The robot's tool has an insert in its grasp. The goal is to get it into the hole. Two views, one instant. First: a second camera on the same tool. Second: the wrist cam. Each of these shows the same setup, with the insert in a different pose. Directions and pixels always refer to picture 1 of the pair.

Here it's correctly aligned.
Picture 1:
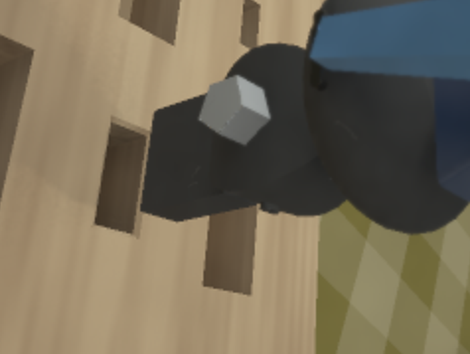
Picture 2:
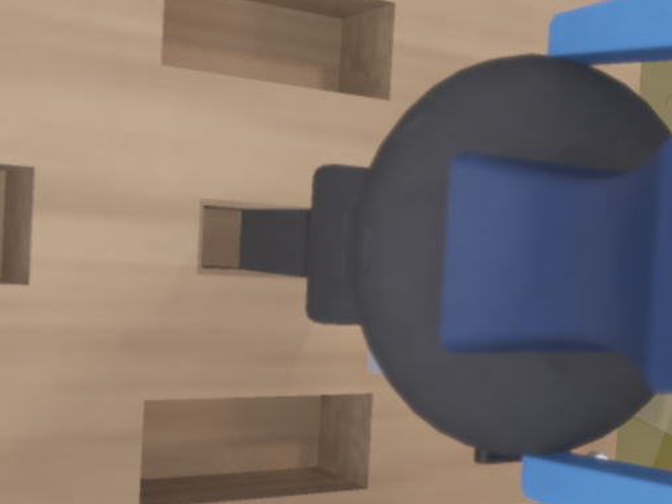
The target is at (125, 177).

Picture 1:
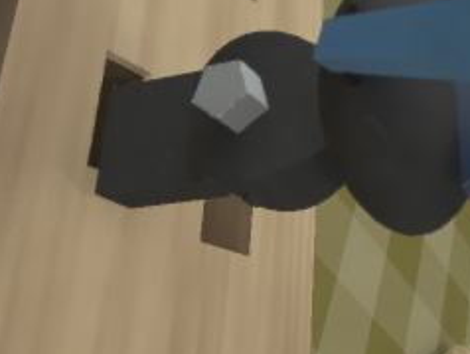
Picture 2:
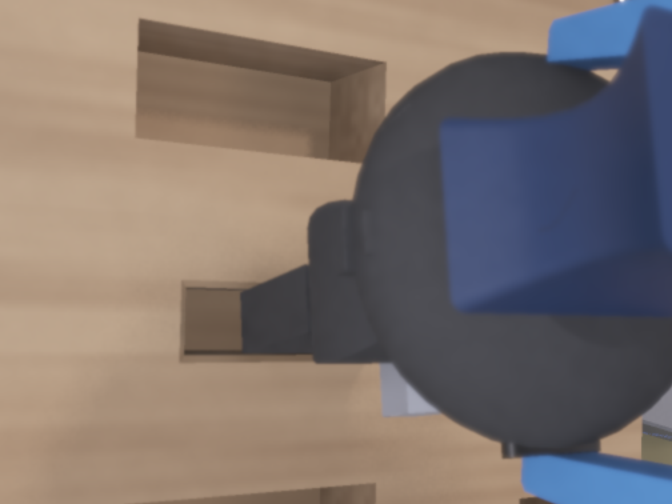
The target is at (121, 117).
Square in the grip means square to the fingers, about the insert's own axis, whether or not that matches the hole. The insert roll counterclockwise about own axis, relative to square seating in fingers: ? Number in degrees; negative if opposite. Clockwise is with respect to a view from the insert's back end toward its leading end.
0
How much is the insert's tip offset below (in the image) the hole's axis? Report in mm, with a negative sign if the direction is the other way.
+5
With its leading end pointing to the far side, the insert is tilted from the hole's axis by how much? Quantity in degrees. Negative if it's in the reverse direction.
-8
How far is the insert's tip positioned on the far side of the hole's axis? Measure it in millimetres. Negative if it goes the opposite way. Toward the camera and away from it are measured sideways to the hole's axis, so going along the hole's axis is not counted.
-3
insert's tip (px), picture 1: (118, 148)

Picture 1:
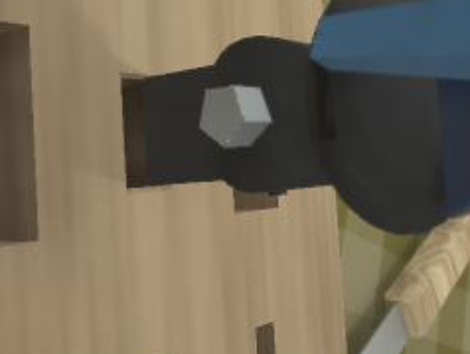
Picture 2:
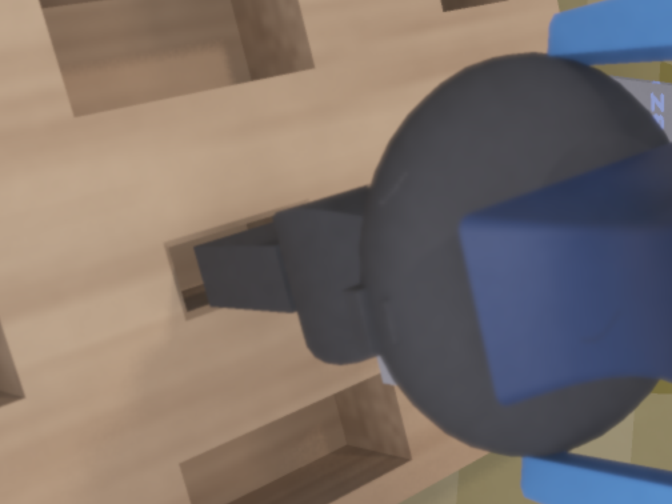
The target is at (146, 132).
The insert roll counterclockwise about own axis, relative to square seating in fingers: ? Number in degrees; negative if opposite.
+19
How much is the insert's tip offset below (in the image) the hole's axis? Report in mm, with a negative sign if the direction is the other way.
0
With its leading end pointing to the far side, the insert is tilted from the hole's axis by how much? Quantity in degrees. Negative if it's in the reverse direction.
0
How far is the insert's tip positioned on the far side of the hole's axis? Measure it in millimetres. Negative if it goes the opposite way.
0
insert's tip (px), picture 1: (160, 132)

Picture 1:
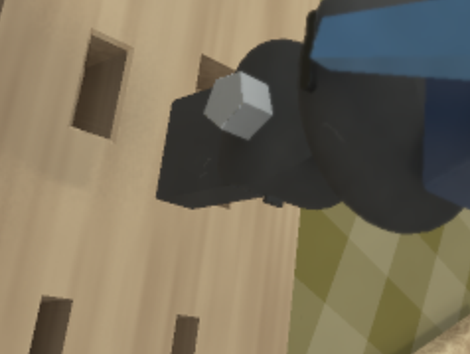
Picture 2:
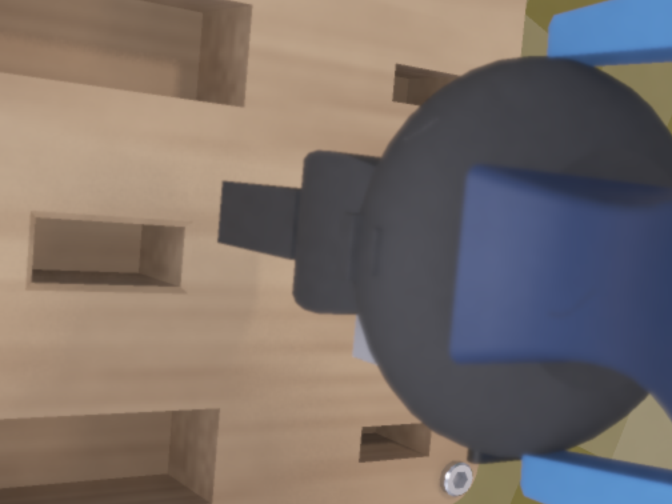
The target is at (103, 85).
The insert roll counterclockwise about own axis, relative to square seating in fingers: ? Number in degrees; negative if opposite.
0
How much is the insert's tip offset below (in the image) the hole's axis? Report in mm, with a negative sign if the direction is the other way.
+18
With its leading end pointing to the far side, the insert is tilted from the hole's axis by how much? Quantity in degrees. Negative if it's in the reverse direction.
0
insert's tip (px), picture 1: (180, 155)
